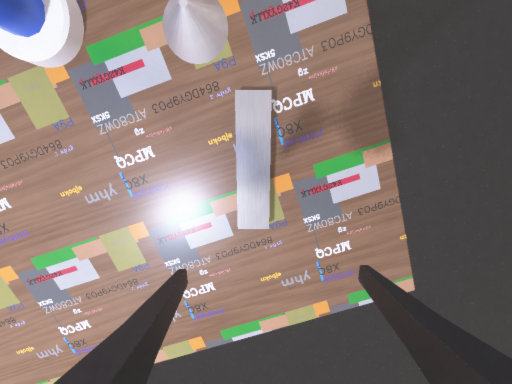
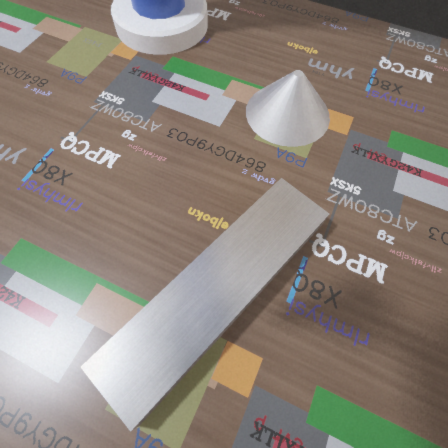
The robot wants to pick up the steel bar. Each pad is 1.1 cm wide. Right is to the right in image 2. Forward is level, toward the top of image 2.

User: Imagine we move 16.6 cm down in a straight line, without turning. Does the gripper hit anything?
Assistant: Yes
